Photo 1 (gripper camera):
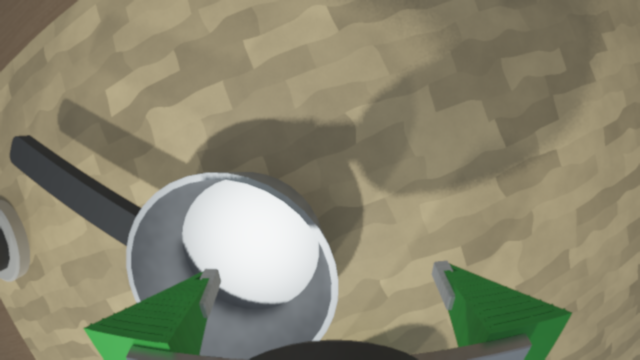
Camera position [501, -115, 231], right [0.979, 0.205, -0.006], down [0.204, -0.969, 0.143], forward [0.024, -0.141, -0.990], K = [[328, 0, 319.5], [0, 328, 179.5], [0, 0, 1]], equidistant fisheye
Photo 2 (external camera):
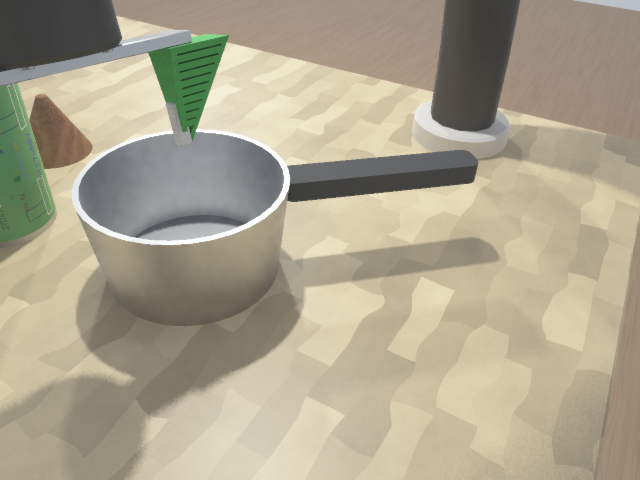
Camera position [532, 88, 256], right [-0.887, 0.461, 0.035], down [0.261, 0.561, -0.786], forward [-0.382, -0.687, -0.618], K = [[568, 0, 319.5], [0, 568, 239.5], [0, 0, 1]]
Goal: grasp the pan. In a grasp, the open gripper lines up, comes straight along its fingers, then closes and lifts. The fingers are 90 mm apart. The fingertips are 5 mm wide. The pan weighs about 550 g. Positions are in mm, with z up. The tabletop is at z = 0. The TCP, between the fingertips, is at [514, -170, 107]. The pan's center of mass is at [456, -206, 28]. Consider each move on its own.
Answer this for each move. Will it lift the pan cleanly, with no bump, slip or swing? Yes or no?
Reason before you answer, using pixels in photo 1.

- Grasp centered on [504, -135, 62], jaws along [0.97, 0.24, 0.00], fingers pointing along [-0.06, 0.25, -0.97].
Open fingertips: [235, 175] and [405, 170]
Their height above the table: 62 mm
Way in: a finger hits the pan at [231, 181].
Answer: No

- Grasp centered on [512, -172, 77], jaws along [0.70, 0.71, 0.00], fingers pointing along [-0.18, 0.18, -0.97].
Open fingertips: [250, 294] and [397, 203]
Their height above the table: 77 mm
Way in: clear.
Between the pads: nothing. They close 8 mm short of it.
Answer: No
